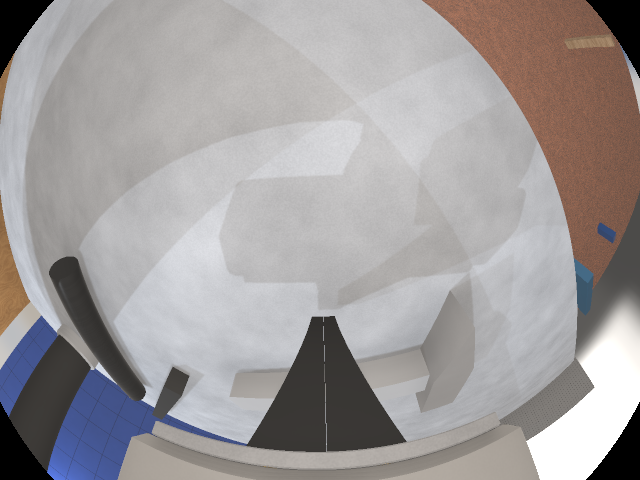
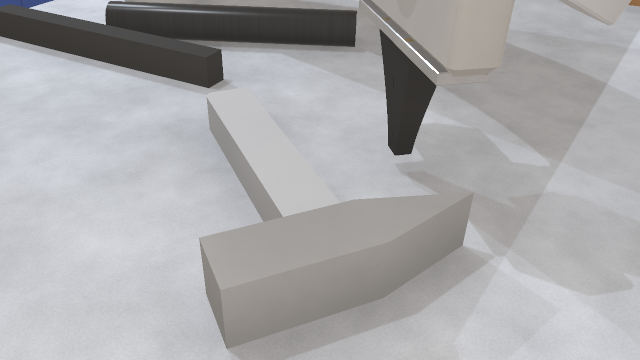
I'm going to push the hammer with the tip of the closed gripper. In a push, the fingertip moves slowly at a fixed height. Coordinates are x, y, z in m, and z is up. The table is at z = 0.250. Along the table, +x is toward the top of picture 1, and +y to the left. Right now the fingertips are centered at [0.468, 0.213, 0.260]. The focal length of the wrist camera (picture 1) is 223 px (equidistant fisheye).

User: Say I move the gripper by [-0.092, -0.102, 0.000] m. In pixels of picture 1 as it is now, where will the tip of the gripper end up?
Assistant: [438, 380]

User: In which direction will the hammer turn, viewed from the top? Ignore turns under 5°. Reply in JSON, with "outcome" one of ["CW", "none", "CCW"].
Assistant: {"outcome": "CCW"}

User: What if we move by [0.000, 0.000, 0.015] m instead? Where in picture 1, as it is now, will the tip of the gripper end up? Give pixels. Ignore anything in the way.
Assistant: [324, 345]

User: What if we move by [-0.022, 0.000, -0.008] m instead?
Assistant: [322, 335]

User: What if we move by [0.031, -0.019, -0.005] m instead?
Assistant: [366, 265]

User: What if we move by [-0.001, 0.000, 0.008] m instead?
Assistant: [323, 334]

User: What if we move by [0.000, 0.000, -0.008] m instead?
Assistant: [323, 311]
